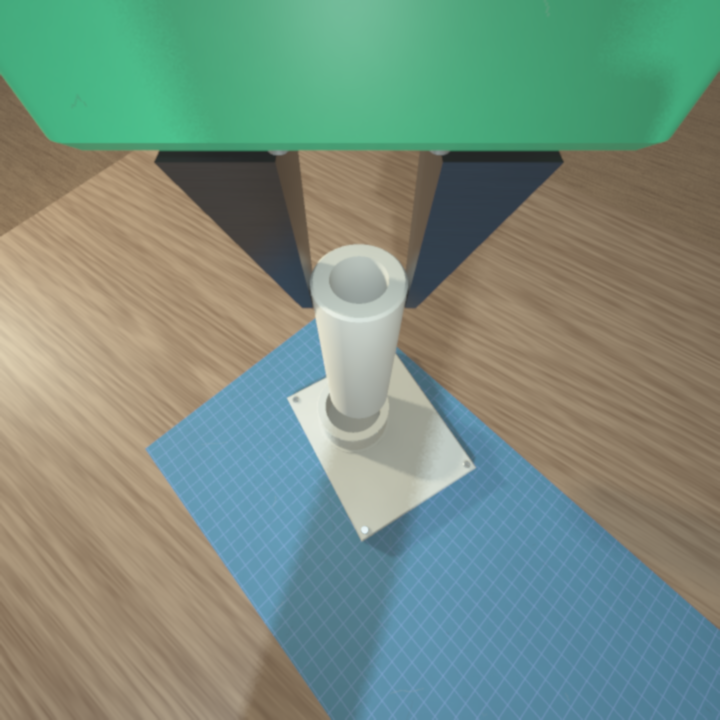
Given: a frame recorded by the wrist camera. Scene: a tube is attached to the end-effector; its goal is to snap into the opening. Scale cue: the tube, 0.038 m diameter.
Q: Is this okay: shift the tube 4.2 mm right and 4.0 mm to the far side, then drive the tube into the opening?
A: Not yet. That move goes the wrong way. Move the tube 4.2 mm left and 4.0 mm to the far side. Then guide it straight in.
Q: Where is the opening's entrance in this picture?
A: [353, 405]
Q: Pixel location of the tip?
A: [358, 390]
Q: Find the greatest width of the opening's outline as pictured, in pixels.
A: 56
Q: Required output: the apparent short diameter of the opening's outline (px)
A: 53
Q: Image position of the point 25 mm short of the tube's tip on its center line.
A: [358, 374]
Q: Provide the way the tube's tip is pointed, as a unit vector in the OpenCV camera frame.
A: [0.00, 0.46, 0.89]
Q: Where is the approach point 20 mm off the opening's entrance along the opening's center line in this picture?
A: [352, 395]
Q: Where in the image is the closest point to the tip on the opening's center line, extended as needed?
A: [352, 385]
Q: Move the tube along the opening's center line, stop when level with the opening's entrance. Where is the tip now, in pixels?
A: [358, 410]
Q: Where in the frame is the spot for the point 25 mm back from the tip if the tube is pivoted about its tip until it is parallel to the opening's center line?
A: [358, 375]
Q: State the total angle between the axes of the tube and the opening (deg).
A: 0
